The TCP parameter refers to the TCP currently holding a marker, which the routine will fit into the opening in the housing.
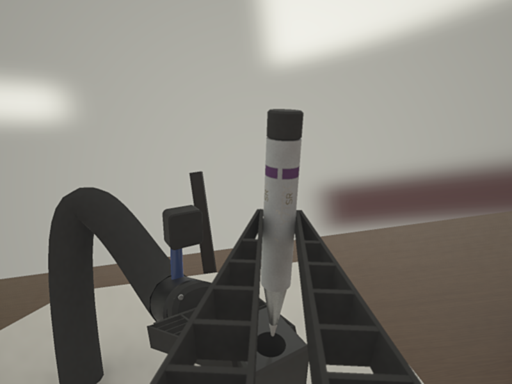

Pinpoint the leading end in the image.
[272, 335]
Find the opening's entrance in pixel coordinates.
[270, 343]
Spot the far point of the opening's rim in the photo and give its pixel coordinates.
[270, 331]
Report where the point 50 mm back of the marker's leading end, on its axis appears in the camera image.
[276, 261]
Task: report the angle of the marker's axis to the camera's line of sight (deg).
46°
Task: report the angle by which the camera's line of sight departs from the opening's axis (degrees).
44°
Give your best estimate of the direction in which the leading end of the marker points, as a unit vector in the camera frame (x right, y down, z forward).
[-0.03, 0.95, 0.32]
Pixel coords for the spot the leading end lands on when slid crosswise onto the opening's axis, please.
[270, 333]
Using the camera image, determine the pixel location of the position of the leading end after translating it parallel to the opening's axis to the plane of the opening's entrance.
[272, 345]
